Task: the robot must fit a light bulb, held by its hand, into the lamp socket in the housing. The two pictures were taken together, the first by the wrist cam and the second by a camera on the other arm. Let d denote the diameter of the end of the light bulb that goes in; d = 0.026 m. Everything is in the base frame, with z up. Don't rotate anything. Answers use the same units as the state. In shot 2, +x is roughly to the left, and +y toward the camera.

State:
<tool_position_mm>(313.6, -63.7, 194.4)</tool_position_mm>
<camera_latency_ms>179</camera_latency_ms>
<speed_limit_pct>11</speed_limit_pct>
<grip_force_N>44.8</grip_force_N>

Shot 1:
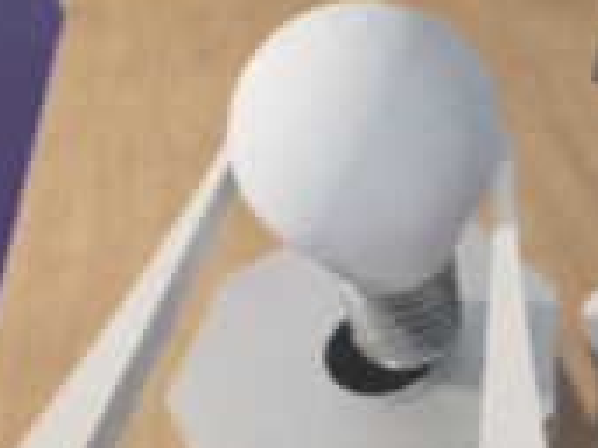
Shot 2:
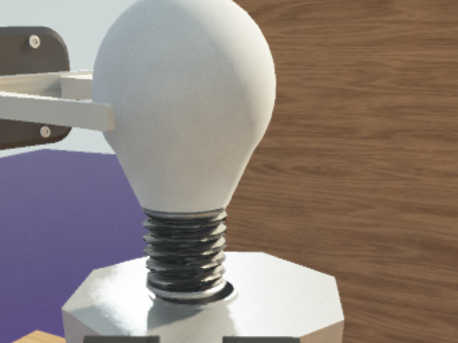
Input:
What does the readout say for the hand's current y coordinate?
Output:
-63.7 mm
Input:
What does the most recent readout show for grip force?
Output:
44.8 N
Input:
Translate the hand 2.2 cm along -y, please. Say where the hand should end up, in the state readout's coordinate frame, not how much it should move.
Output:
(313.6, -85.7, 194.4)
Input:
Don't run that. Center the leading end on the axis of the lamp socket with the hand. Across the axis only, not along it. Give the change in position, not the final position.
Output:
(-3.5, -6.3, 0.0)
